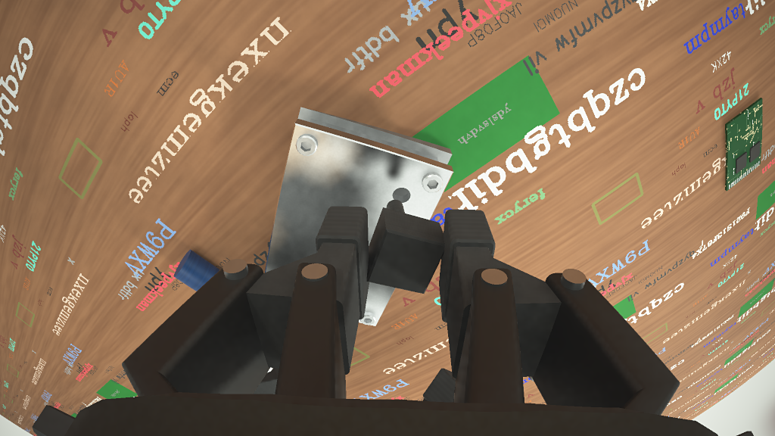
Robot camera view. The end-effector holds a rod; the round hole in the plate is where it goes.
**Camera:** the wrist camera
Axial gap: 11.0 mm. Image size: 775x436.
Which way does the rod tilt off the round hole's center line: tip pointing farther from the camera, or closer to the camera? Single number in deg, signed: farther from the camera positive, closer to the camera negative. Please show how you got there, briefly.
If it were straight, the rod would be seen about 33° from end-on
It's seen about 27° from end-on
Its back end leans 33 - 27 = 6° closer to the camera, so its tip points farther from the camera
Answer: 6

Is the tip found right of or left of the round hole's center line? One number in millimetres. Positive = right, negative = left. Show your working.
Tip at (394, 207), round hole at (401, 195)
Gap along the axis ≈ 11.0 mm
Pushed straight in, it lands at (394, 189)
Its miss has a component of 6.9 px left
Scale that way ≈ 2.99 px/mm
Offset = 6.9 / 2.99 = 2.3 mm
Answer: -2.3

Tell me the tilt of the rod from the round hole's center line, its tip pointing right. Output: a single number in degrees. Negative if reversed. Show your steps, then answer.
Tip at (394, 207)
30 mm back along its center line: (406, 262)
If it were straight, that would be at (396, 274)
The difference has a component of 10.1 px right
At about 4.14 px/mm, that's 10.1 / 4.14 = 2.4 mm
Its back end leans asin(2.4 / 30) = 5° that way, so its tip points left
Answer: -5

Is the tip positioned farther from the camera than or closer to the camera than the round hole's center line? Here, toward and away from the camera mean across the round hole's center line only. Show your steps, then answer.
Tip at (394, 207), round hole at (401, 195)
Gap along the axis ≈ 11.0 mm
Pushed straight in, it lands at (394, 189)
Its miss has a component of 6.5 px closer to the camera
Scale that way ≈ 2.57 px/mm
Offset = 6.5 / 2.57 = 2.5 mm
Answer: closer
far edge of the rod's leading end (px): (395, 214)
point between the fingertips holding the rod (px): (405, 248)
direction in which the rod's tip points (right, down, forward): [-0.07, -0.47, 0.88]
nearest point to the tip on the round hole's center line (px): (402, 213)
